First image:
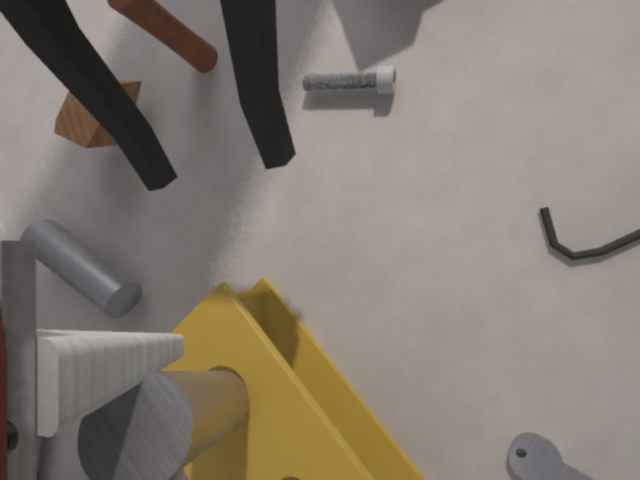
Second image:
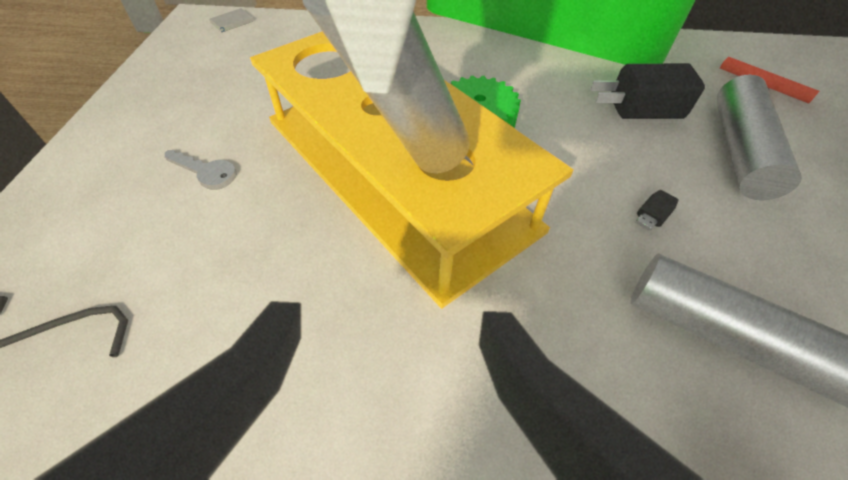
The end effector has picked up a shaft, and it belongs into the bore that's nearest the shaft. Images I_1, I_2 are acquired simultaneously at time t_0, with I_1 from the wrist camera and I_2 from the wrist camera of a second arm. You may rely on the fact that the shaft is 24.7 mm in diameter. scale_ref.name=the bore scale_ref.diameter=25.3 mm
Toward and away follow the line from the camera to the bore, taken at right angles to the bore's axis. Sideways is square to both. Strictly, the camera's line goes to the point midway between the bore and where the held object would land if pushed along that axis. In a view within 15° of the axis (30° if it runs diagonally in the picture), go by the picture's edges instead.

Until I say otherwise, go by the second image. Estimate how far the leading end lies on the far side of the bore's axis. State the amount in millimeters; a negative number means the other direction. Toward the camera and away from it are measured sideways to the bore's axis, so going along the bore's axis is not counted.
0

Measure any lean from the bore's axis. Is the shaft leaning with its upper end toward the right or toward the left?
Its upper end is leaning toward the left.

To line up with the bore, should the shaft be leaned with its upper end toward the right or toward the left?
Its upper end should be leaned toward the right.

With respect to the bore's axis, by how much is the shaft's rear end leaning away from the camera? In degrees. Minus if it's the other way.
-17.6

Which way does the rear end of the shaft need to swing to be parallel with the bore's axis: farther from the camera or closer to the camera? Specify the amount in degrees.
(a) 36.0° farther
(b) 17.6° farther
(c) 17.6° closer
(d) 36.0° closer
b
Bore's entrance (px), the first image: [222, 395]
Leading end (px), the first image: [219, 402]
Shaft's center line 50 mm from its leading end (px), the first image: [180, 415]
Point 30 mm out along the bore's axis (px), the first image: [175, 423]
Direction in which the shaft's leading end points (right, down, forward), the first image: [-0.02, 0.32, 0.95]
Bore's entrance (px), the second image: [446, 159]
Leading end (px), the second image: [440, 147]
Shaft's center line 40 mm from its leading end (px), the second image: [404, 83]
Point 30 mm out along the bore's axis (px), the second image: [451, 99]
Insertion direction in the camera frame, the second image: [0.00, 0.60, 0.80]
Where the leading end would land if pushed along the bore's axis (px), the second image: [440, 159]
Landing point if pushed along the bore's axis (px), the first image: [228, 396]

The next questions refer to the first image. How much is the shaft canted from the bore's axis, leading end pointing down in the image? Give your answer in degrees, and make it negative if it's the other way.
3.0

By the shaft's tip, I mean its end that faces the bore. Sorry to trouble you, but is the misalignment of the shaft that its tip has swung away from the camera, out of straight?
Yes

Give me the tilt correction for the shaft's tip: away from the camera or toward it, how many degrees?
Toward the camera, 25.9°
